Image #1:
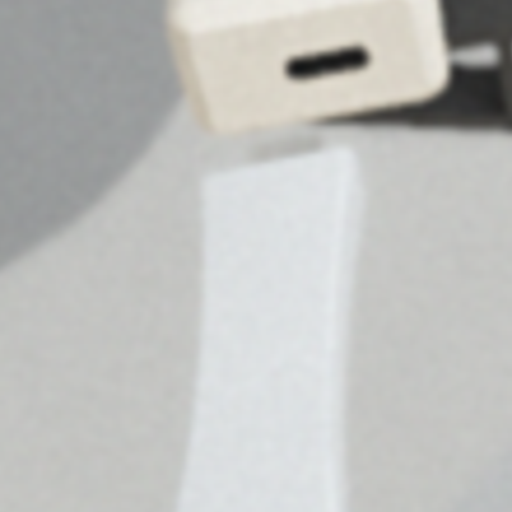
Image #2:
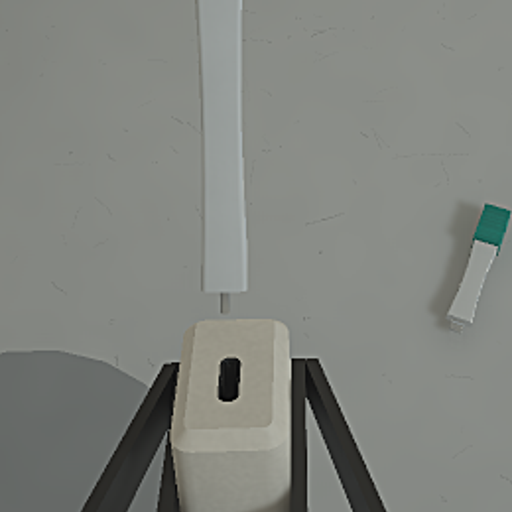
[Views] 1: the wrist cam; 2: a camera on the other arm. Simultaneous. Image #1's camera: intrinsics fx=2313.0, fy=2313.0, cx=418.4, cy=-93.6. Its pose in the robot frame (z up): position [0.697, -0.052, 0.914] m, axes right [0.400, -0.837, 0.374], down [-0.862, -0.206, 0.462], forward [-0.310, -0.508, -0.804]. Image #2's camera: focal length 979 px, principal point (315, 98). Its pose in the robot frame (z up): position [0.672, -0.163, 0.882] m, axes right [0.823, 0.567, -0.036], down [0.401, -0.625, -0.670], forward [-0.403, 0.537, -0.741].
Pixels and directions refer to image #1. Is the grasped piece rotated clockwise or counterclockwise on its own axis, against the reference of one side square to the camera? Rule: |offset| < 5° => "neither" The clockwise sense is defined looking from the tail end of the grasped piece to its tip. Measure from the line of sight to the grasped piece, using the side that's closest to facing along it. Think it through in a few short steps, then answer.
Across its tip, its midline runs from (250, 151) to (321, 136)
Square to the camera, that would run from (248, 141) to (322, 146)
So it's rolled about 18° counterclockwise
Answer: Counterclockwise
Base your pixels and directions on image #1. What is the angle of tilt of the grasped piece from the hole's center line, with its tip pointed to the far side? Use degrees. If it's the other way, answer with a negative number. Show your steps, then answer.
If it were straight, the grasped piece would be seen about 38° from end-on
It's seen about 36° from end-on
Its tail end leans 38 - 36 = 2° to the near side, so its tip points to the far side
Answer: 2
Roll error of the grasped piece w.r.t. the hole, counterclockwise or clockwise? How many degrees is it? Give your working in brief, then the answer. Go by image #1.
Across its tip, its midline runs from (250, 151) to (321, 136)
Matched to the hole, that would run from (249, 149) to (321, 138)
So it's rolled about 3° counterclockwise
Answer: 3° counterclockwise
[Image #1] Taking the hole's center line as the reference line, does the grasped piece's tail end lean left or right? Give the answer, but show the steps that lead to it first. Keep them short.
Tip at (285, 143)
30 mm back along its center line: (265, 457)
If it were straight, that would be at (300, 471)
The difference has a component of 34.3 px left
At about 17.86 px/mm, that's 34.3 / 17.86 = 1.9 mm
Its tail end leans asin(1.9 / 30) = 4° that way, so its tip points right
Answer: Left
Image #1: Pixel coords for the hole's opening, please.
(327, 63)
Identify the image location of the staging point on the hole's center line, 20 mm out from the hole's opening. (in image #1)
(341, 249)
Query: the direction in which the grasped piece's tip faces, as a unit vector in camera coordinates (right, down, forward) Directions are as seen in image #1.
[-0.01, -0.50, 0.87]
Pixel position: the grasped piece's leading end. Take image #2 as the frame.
(225, 299)
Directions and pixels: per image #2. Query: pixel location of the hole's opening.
(229, 379)
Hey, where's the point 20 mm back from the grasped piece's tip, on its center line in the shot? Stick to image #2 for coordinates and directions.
(222, 131)
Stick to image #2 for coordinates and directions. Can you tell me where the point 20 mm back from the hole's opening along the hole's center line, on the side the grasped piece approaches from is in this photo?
(215, 228)
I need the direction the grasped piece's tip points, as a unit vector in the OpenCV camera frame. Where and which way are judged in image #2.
[-0.03, 0.89, 0.45]
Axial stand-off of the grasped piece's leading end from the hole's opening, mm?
8.2 mm
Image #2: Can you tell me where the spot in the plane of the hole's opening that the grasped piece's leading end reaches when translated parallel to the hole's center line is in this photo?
(230, 356)
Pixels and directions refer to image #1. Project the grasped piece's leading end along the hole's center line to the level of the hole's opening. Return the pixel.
(282, 72)
